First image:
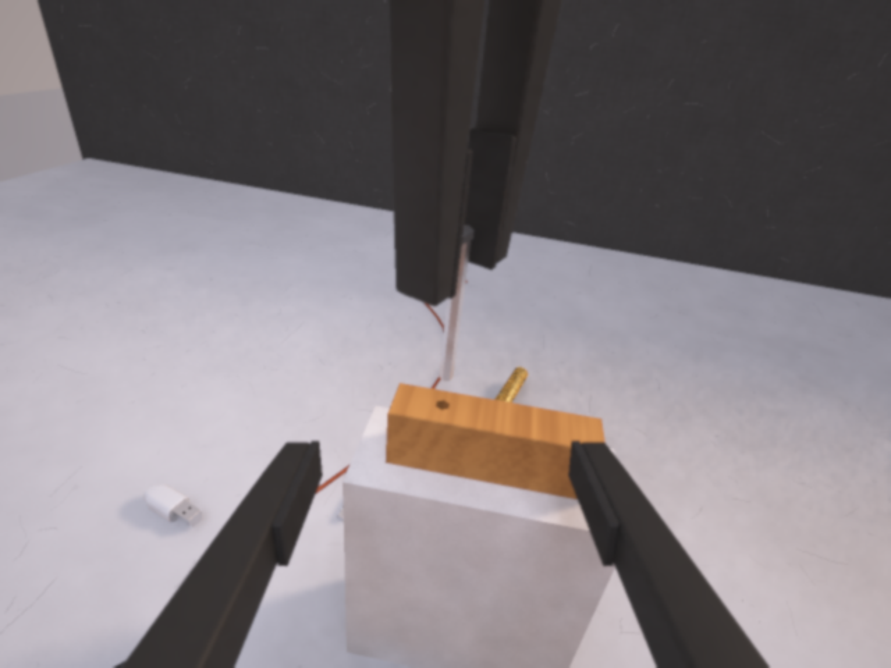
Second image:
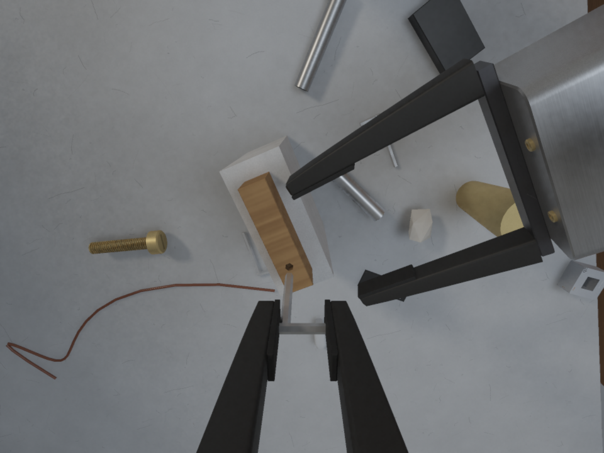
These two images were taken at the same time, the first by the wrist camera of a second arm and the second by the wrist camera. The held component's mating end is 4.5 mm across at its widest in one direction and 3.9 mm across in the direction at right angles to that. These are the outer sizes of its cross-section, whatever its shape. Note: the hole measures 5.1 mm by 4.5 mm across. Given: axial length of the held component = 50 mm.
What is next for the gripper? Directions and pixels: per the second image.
Roll the held component 22 deg counterclockwise, as seen from its rear end. Then push it straight in.
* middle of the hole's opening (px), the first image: (442, 404)
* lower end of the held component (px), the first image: (446, 377)
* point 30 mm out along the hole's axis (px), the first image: (451, 328)
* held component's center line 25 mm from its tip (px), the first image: (454, 309)
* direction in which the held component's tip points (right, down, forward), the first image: [-0.09, 0.84, 0.54]
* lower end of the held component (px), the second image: (289, 275)
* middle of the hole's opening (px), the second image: (289, 267)
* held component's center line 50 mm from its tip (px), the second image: (284, 331)
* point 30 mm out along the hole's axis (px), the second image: (287, 293)
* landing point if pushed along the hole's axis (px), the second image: (290, 266)
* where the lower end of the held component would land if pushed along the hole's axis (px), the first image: (442, 406)
